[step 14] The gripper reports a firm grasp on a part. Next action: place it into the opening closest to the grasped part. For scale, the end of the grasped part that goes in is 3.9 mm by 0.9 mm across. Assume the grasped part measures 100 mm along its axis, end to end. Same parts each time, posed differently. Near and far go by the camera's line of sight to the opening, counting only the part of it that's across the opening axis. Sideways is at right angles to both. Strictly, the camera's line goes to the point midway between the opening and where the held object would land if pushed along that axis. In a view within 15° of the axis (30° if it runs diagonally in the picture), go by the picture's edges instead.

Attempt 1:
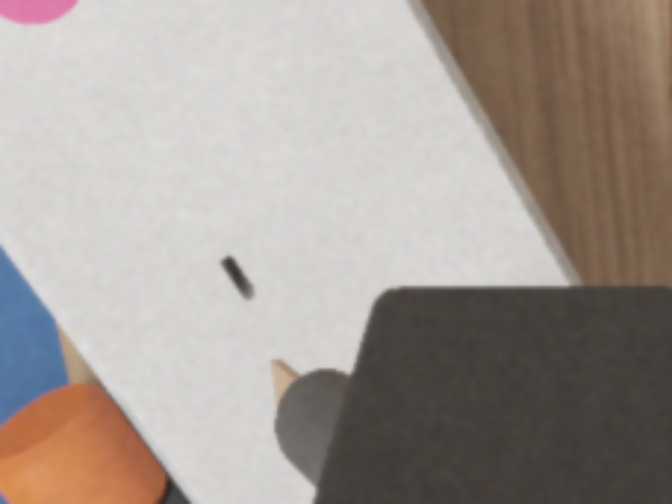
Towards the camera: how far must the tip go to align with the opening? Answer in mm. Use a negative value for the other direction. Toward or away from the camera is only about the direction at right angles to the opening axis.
0
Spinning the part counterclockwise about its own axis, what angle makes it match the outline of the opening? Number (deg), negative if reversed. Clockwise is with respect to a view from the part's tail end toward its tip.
26
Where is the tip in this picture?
(278, 384)

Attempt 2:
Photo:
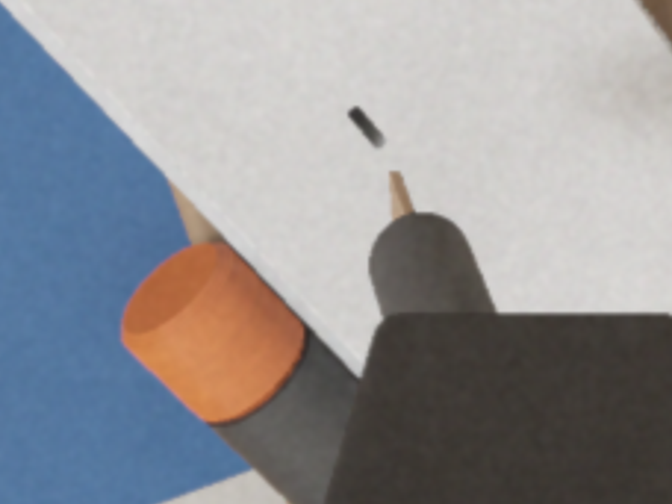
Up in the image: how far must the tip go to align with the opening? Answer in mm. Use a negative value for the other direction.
-3
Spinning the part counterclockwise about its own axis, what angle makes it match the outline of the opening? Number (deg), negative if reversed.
35
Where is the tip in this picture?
(395, 194)

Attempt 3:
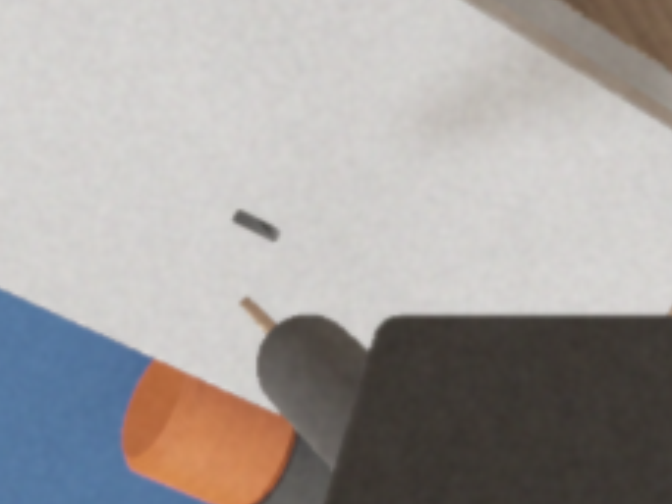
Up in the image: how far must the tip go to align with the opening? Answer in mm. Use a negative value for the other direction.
-1
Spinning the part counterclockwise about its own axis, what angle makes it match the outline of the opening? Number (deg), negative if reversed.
22
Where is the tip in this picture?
(258, 317)

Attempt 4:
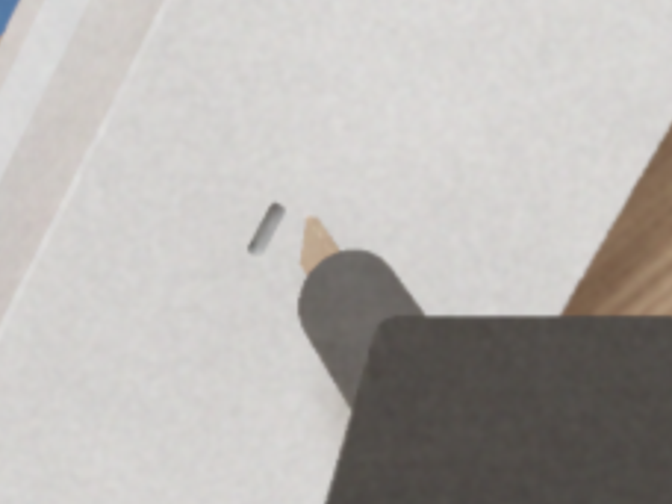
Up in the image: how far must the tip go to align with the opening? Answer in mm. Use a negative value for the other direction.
0
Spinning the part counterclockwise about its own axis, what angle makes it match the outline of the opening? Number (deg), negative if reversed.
-21
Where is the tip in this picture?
(308, 240)

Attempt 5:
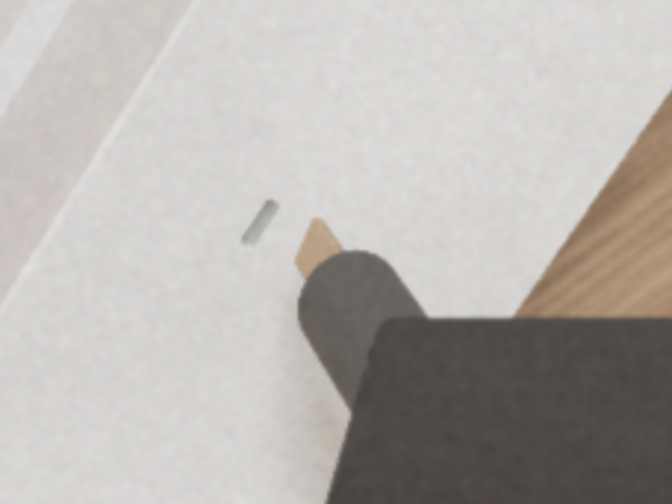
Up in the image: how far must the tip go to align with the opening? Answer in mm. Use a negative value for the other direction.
-3
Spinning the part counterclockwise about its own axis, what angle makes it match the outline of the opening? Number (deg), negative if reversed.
-10
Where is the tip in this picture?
(308, 241)

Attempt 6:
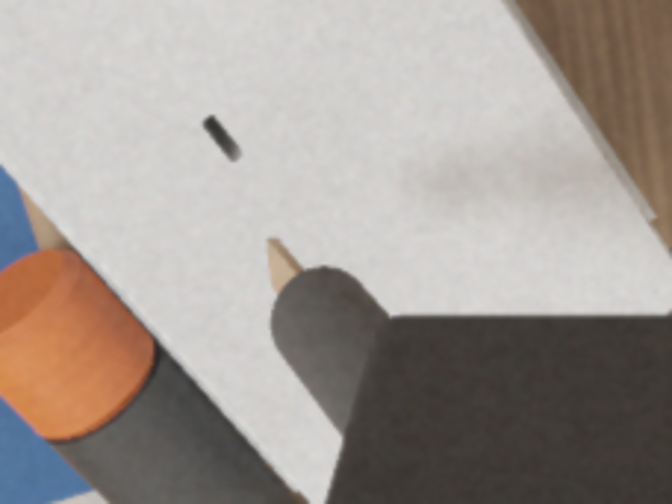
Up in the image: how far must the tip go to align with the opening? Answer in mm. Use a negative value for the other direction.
3
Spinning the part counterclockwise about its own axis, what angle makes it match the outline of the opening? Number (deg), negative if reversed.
31
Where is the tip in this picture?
(274, 262)

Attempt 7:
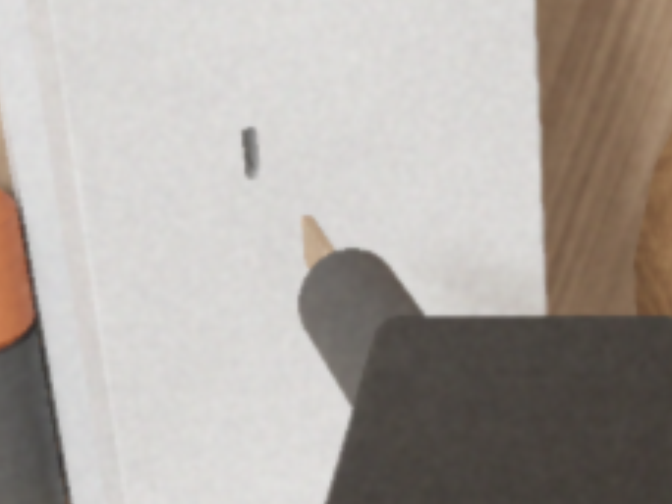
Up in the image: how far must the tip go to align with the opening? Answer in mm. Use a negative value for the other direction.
0
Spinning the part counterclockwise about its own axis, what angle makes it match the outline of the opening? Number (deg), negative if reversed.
0
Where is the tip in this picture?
(308, 239)

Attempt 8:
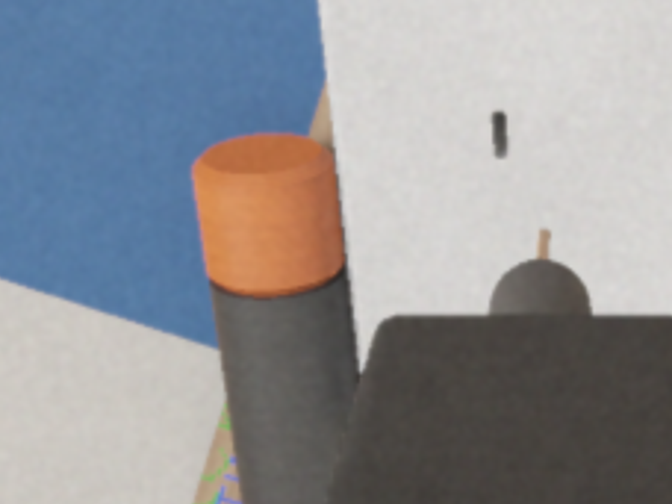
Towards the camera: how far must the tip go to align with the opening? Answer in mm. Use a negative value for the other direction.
-1
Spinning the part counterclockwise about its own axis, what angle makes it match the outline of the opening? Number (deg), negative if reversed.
9
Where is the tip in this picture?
(542, 252)
